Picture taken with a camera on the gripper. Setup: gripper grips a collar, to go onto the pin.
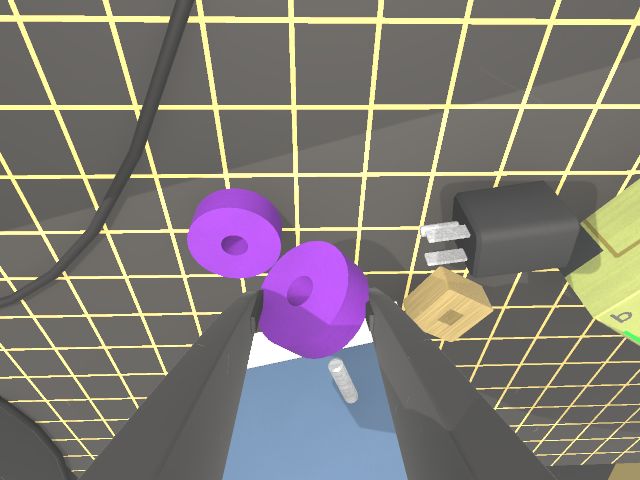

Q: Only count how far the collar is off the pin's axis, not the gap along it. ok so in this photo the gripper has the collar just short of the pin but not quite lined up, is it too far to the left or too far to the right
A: too far to the right
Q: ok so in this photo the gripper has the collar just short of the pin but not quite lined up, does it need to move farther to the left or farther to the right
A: farther to the left
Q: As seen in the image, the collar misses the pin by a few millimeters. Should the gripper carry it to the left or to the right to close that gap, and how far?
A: To the left, 5 mm
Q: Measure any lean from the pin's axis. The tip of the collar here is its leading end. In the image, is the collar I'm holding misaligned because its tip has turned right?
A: Yes
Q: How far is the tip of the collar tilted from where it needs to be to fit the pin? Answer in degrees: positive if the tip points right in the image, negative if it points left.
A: +21°
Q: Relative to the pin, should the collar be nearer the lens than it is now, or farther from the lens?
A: Nearer
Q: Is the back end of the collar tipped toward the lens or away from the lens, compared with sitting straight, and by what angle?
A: Toward the lens, 5°
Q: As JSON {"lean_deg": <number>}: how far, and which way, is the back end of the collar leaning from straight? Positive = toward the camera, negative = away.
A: {"lean_deg": 5}
